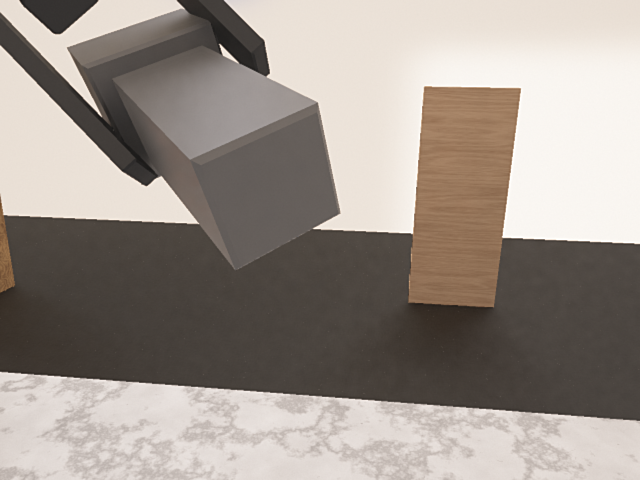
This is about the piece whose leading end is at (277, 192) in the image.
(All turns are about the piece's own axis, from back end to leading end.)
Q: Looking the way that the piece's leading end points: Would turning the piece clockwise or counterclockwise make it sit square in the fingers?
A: Clockwise
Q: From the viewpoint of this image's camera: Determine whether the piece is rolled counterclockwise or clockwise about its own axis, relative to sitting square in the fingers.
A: Clockwise
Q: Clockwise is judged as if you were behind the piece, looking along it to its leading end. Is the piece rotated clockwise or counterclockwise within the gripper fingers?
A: Counterclockwise
